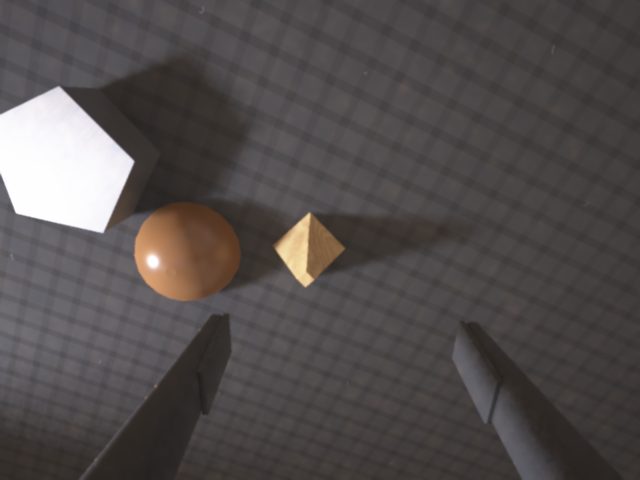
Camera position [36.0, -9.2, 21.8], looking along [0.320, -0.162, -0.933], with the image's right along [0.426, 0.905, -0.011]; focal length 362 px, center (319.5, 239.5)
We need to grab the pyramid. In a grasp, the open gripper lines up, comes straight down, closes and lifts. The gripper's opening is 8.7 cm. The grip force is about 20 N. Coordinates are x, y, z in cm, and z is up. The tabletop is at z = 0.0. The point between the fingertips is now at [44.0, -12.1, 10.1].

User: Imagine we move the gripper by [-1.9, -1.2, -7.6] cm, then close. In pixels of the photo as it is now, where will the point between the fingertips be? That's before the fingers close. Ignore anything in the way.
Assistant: [304, 237]

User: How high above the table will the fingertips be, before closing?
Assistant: 2.5 cm

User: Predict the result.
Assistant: It slips out as the fingers close.
